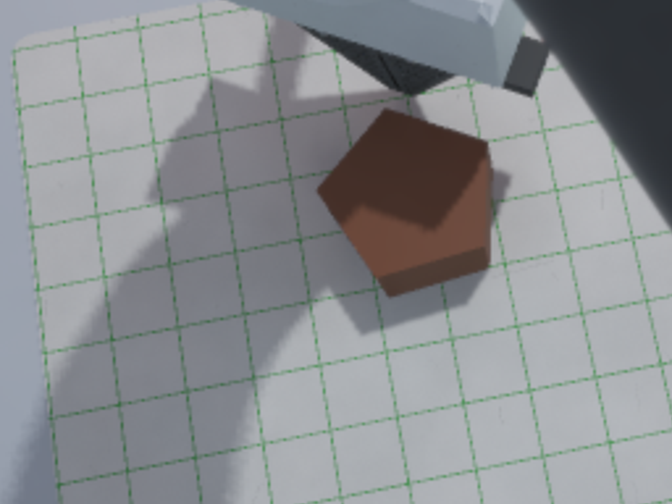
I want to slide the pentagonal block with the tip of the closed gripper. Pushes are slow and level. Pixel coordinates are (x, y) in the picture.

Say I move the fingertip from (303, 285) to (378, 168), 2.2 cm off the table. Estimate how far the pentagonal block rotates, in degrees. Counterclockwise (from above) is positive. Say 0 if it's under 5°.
-27
